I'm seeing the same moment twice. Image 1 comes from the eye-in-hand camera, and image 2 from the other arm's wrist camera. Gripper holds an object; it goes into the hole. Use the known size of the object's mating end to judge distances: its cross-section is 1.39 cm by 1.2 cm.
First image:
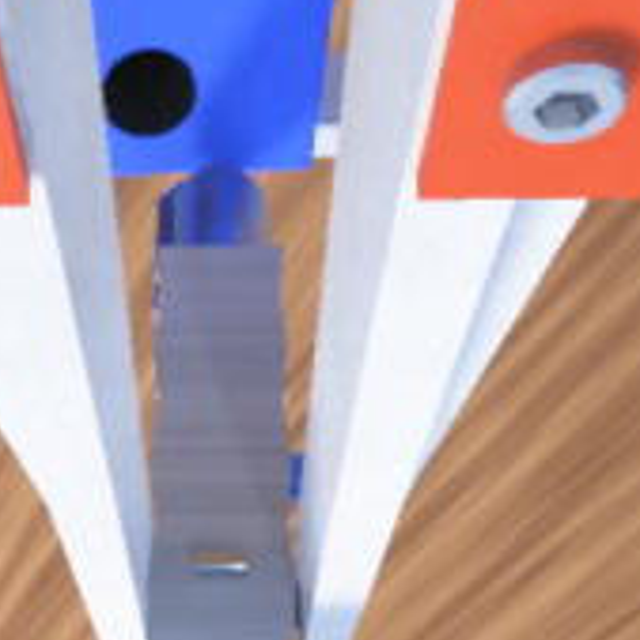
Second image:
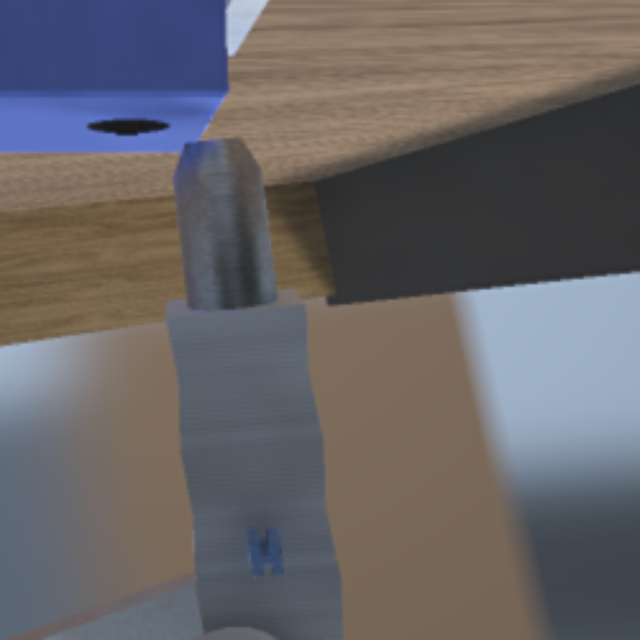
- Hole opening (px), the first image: (148, 94)
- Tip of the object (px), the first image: (219, 185)
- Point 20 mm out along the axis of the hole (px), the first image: (168, 186)
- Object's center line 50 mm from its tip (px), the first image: (221, 482)
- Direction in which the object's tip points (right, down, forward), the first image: [0.01, -0.83, 0.56]
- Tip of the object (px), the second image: (213, 140)
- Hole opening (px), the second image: (128, 126)
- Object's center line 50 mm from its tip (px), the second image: (259, 527)
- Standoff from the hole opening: 3.5 mm
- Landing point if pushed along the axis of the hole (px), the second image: (212, 114)
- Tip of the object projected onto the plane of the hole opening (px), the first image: (216, 170)

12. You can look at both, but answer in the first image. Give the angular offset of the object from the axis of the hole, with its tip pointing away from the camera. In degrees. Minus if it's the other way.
-4

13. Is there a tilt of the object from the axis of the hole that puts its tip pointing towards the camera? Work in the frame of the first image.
Yes

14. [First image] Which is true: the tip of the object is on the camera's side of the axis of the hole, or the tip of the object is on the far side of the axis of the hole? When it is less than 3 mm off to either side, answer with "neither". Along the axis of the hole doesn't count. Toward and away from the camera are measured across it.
Far side

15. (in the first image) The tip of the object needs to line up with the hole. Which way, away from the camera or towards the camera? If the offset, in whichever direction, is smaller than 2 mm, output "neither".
Towards

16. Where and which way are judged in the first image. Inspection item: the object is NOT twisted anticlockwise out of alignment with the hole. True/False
False

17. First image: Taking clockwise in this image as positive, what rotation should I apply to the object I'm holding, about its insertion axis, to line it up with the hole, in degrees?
+5°

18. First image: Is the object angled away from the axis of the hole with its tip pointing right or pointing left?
Right

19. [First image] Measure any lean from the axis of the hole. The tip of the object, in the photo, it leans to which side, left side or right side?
right

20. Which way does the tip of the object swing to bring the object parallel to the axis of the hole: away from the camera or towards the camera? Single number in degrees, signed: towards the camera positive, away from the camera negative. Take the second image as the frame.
-8

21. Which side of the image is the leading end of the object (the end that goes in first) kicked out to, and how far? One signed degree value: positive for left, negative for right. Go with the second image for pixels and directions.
5°

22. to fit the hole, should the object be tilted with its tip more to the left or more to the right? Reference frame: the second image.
right
